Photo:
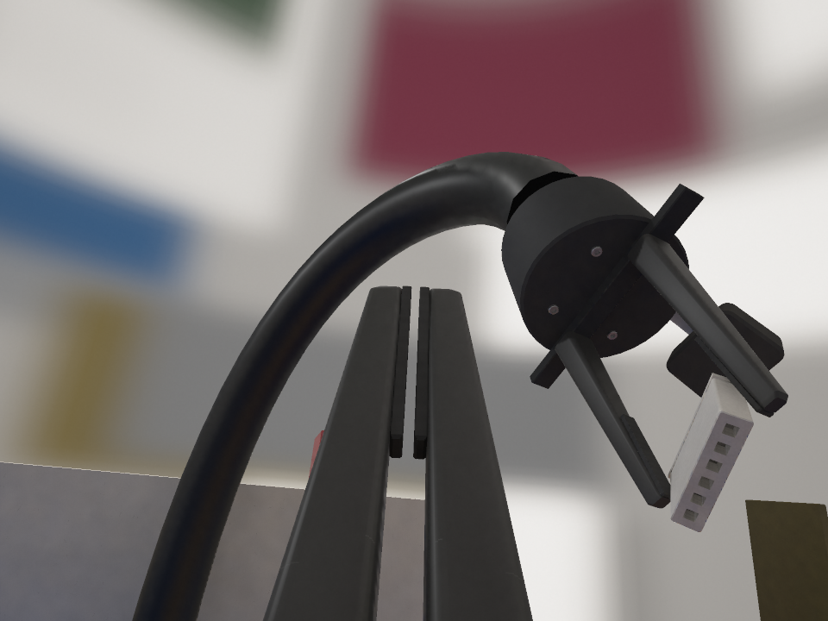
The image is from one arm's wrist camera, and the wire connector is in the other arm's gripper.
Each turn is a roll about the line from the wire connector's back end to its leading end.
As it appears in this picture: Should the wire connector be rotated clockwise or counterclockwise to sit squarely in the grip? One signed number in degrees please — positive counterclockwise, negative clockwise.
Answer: -19
